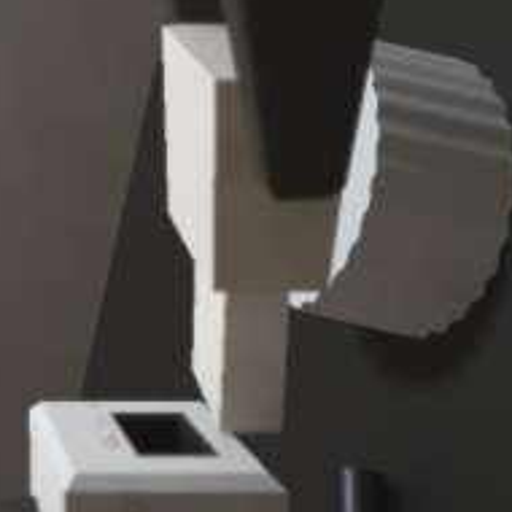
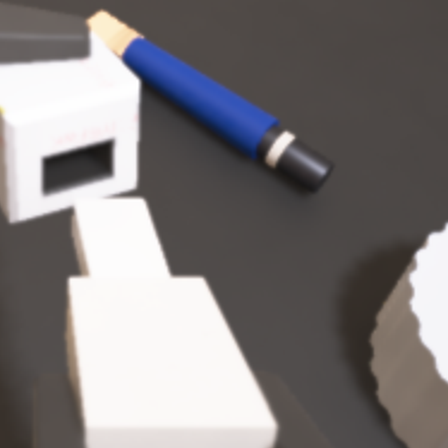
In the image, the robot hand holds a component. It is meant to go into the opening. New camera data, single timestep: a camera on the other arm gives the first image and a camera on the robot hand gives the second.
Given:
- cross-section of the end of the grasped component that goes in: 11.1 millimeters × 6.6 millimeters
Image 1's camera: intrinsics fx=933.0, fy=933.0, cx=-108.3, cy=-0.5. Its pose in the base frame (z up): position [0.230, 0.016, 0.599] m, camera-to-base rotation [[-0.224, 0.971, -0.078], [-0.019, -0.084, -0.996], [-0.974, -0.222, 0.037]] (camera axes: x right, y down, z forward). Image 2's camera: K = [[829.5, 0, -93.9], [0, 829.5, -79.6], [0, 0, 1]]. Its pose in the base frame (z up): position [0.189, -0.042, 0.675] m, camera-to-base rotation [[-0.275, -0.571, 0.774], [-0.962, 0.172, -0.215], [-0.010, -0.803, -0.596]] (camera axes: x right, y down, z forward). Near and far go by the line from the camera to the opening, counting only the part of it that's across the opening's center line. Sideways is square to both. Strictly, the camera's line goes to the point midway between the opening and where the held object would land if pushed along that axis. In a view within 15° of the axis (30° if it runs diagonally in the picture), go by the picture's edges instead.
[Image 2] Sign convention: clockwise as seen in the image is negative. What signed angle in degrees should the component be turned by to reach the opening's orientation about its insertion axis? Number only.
3
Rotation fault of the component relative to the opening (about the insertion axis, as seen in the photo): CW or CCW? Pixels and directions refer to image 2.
CW
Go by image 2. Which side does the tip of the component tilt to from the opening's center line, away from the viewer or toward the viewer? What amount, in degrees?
away, 10 degrees
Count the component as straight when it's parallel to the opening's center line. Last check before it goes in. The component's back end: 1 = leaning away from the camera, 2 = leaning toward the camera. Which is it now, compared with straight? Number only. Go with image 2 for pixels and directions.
2
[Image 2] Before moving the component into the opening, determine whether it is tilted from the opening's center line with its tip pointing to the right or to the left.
right
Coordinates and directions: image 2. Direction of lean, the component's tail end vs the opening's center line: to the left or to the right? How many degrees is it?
left, 14 degrees
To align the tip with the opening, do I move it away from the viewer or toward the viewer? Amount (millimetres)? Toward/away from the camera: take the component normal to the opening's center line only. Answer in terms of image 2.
toward, 10 mm
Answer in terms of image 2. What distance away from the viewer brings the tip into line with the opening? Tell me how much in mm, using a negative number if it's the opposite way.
-10
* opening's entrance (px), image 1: (161, 433)
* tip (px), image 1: (234, 401)
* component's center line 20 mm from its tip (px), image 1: (241, 239)
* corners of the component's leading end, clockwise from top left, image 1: (194, 374), (248, 373), (279, 432), (220, 432)
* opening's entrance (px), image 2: (78, 167)
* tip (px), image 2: (107, 214)
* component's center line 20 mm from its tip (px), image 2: (134, 314)
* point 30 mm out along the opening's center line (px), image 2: (183, 317)
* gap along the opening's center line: 2 mm
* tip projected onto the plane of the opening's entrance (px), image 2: (101, 206)
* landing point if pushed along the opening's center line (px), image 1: (235, 419)
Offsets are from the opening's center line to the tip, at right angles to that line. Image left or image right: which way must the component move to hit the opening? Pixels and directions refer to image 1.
Image left
